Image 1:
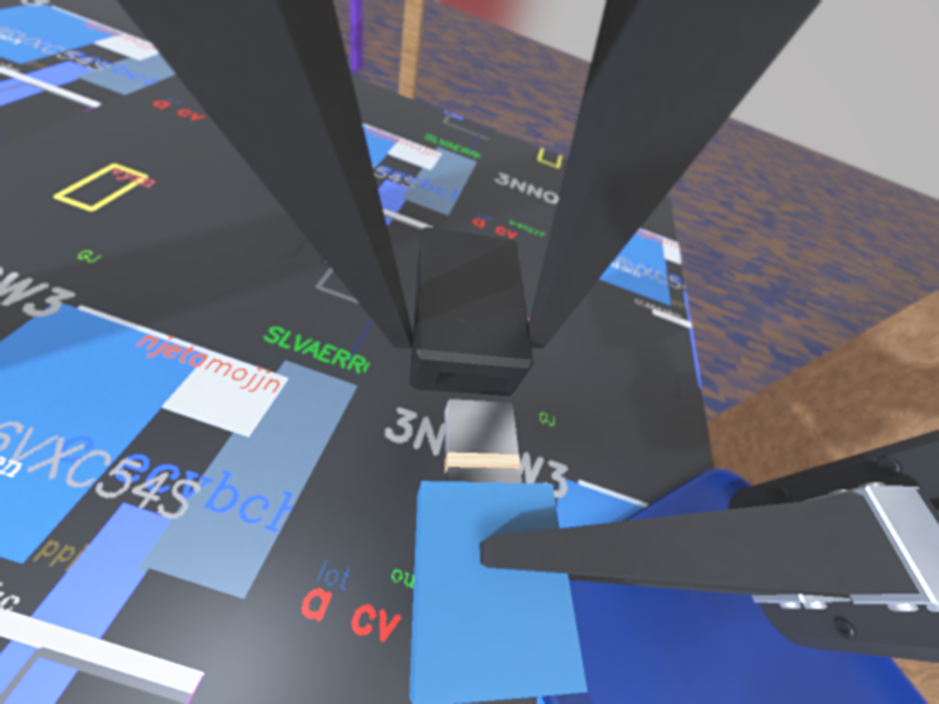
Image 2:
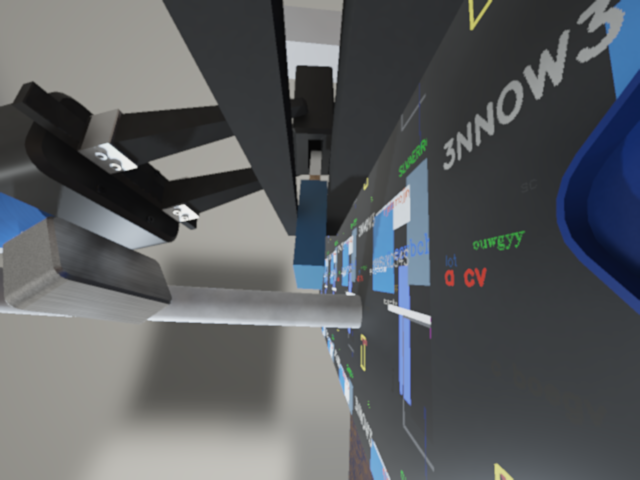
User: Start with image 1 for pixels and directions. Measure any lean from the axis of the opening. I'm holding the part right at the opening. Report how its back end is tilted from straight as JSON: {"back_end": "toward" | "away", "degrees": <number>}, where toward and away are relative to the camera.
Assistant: {"back_end": "toward", "degrees": 3}
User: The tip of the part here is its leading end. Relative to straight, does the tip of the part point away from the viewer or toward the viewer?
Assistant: away
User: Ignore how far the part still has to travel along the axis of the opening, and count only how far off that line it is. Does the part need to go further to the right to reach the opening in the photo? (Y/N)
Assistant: N
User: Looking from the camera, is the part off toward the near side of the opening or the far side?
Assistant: Far side
